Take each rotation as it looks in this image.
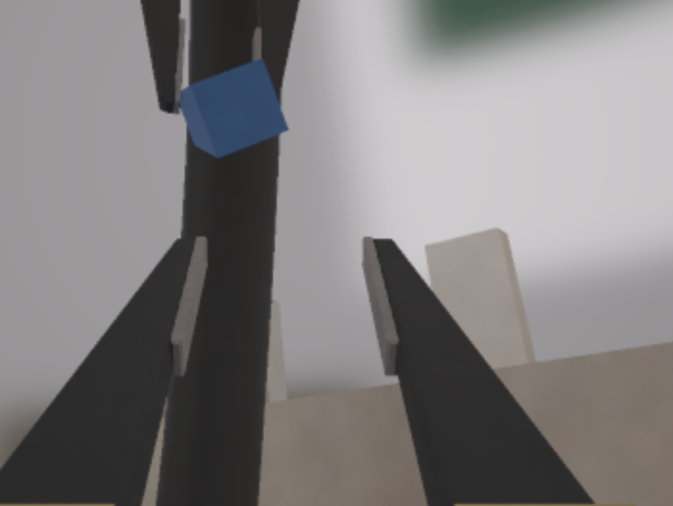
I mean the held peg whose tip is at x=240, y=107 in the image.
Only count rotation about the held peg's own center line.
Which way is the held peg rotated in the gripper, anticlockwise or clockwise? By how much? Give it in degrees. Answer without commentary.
26 deg anticlockwise
